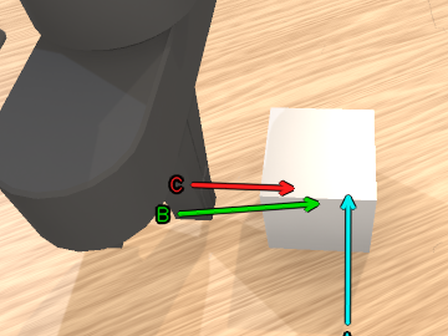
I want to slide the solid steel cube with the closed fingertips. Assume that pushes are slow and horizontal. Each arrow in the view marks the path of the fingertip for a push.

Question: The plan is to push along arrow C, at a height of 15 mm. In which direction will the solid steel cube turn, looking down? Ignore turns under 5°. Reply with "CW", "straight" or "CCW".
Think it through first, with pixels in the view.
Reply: The push goes from (193, 184) to (291, 188).
In the view, it goes mostly right.
The center of mass is at (320, 180). Projected to the push's height, it's at (320, 189).
The push's line passes through the center of mass.
Pushing right, through the center of mass, slides it with almost no turn.
Answer: straight
